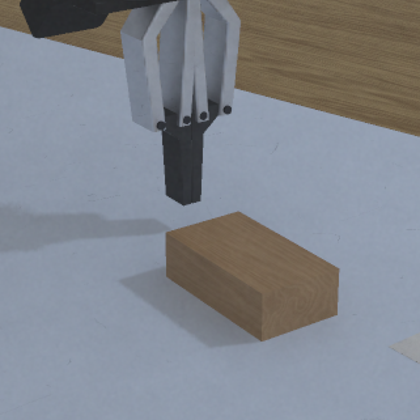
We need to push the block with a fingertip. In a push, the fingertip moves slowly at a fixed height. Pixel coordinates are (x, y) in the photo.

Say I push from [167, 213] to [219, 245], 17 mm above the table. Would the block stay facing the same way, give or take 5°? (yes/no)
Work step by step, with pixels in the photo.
In the photo, it goes mostly right.
The center of mass is at [249, 272]. Projected to the push's height, it's at [249, 262].
The push's line passes through the center of mass.
Pushing right, through the center of mass, slides it with almost no turn.
Answer: yes
